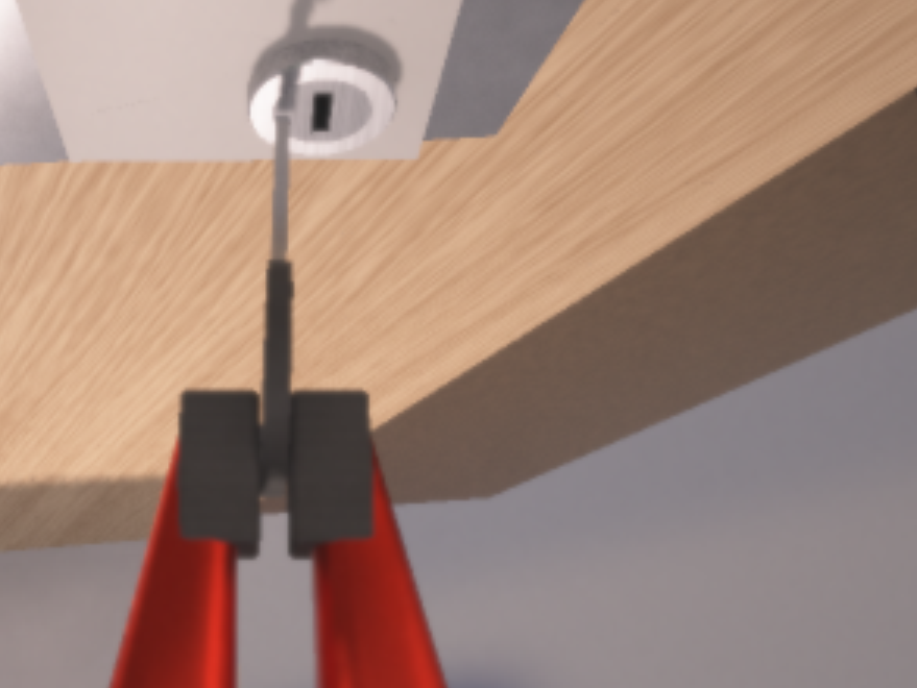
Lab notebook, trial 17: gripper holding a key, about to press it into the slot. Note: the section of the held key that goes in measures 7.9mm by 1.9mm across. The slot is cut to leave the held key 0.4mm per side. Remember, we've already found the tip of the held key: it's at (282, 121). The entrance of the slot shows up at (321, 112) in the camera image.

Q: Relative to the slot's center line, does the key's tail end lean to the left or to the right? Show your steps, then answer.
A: Tip at (282, 121)
50 mm back along its center line: (272, 475)
If it were straight, that would be at (290, 475)
The difference has a component of 17.9 px to the left
At about 8.68 px/mm, that's 17.9 / 8.68 = 2.1 mm
Its tail end leans asin(2.1 / 50) = 2° that way, so its tip points to the right
Answer: Left
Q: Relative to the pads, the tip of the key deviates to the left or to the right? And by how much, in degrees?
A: Right, 2°
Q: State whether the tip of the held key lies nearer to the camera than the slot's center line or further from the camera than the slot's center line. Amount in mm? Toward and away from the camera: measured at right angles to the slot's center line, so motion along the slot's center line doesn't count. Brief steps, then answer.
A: Tip at (282, 121), slot at (321, 112)
Gap along the axis ≈ 1.8 mm
Pushed straight in, it lands at (282, 110)
Its miss has a component of 3.8 px nearer to the camera
Scale that way ≈ 4.54 px/mm
Offset = 3.8 / 4.54 = 0.8 mm
Answer: Nearer, 0.8 mm
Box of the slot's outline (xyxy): [310, 92, 333, 131]
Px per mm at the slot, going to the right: 7.2
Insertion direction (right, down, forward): [0.00, -0.92, 0.40]
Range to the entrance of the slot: 12.7 cm
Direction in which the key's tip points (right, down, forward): [0.04, -0.91, 0.40]
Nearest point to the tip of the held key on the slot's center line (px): (322, 123)
